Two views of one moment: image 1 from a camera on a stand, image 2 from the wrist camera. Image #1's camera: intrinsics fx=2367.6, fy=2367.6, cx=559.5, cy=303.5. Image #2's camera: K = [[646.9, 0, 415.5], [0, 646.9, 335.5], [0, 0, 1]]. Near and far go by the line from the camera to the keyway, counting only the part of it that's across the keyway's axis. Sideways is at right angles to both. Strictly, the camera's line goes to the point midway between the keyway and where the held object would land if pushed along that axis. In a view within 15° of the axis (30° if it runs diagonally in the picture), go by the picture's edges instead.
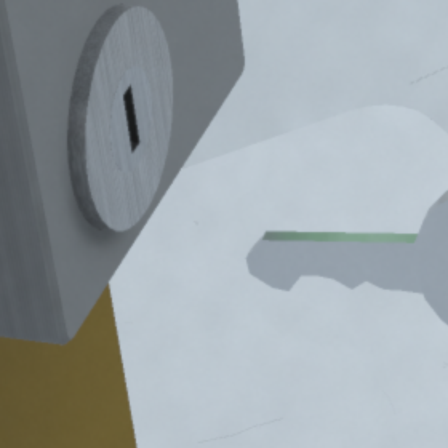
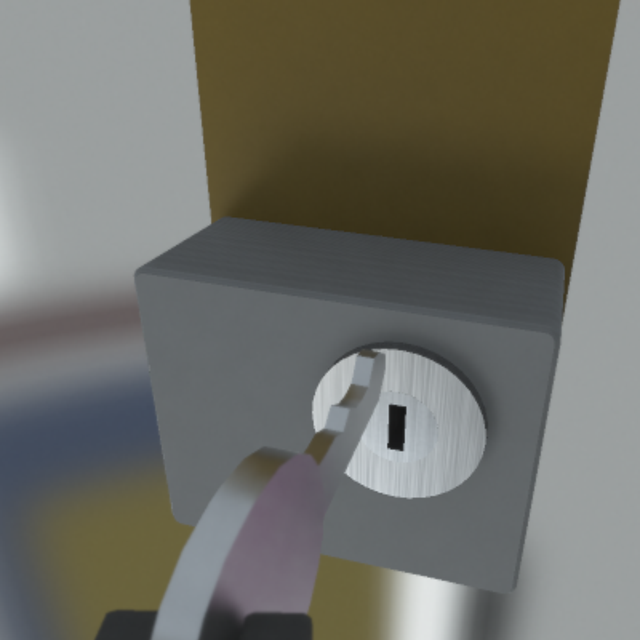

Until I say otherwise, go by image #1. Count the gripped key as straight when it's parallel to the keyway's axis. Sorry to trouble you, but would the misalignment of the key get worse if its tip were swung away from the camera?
Yes

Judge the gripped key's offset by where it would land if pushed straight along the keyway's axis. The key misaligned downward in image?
Yes

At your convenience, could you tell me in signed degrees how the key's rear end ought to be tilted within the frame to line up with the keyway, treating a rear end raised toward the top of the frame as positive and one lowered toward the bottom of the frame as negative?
-5°

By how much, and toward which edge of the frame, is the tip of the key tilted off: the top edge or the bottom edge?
5° toward the bottom edge

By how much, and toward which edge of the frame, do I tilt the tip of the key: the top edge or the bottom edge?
5° toward the top edge

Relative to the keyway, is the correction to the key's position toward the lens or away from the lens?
Toward the lens

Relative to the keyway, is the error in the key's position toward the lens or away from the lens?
Away from the lens
